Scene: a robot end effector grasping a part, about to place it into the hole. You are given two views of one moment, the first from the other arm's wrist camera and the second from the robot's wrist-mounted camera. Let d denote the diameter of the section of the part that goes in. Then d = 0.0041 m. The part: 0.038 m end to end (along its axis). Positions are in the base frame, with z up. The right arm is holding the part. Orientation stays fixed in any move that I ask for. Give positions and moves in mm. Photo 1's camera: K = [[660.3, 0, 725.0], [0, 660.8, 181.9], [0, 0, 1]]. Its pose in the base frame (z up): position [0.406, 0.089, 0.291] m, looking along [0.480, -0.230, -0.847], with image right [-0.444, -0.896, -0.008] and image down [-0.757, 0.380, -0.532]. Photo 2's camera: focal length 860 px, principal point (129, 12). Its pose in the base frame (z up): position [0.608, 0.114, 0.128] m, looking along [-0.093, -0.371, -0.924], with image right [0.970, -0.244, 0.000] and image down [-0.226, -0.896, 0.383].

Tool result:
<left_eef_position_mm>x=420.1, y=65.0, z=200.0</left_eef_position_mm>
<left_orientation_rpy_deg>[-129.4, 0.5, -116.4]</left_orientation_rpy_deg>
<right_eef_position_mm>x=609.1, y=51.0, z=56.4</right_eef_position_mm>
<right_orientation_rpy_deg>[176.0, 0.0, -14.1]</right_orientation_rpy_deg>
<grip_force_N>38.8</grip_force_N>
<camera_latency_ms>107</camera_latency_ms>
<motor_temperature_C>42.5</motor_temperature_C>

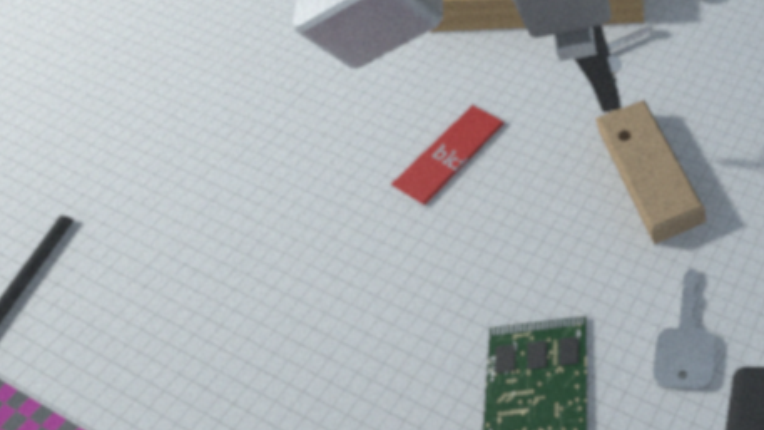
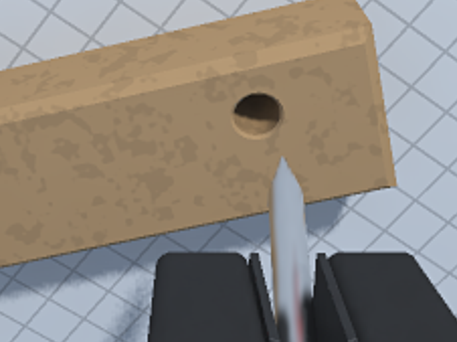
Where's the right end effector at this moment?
x=609.1, y=51.0, z=56.4
